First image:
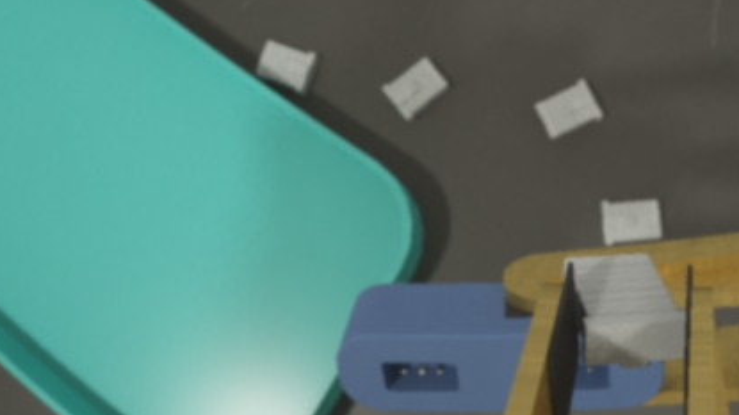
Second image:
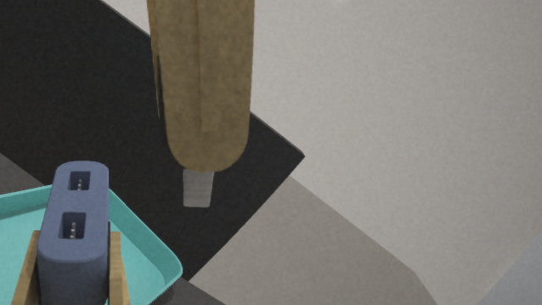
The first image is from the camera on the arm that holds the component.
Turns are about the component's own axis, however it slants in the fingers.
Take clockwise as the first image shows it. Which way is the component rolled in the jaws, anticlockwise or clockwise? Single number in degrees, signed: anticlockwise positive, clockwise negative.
-6

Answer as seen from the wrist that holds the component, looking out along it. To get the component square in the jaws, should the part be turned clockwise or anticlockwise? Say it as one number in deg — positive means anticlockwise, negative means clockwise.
6

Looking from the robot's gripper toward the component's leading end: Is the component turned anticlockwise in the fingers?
no
